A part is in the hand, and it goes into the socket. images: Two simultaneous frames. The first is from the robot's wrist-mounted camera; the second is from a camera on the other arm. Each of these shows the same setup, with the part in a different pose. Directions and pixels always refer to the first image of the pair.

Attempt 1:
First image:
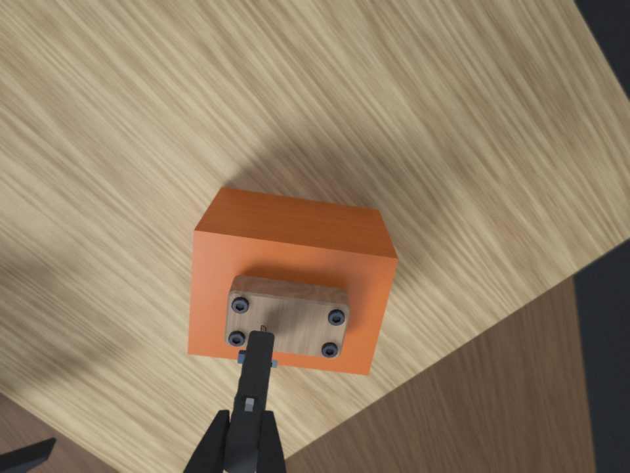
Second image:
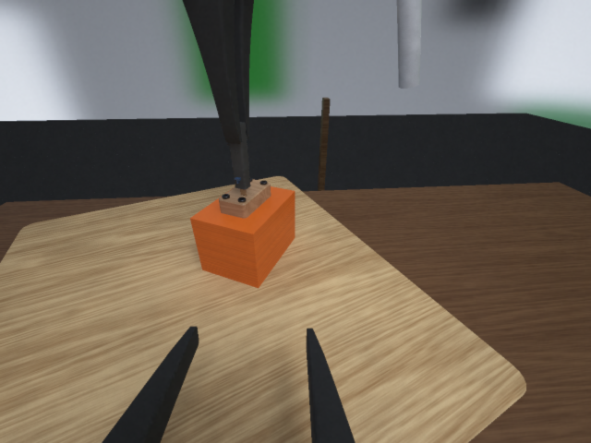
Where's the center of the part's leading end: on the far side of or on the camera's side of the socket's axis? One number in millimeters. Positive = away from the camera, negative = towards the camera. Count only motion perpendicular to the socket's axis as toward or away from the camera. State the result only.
0
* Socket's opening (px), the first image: (263, 331)
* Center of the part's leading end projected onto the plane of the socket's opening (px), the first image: (263, 331)

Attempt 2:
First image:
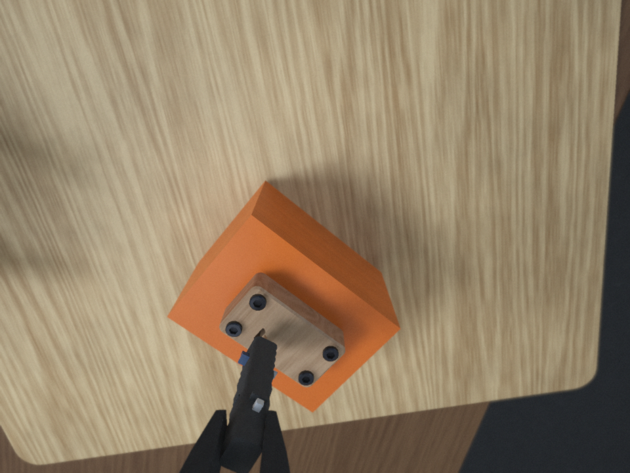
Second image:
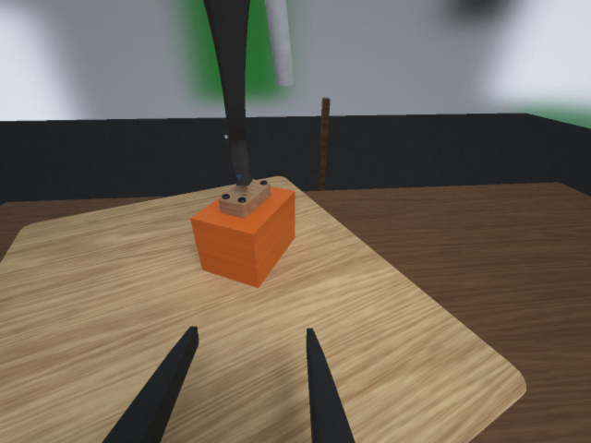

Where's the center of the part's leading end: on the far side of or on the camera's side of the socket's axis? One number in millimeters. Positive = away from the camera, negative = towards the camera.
+1
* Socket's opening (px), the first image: (260, 334)
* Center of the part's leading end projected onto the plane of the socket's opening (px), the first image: (263, 337)
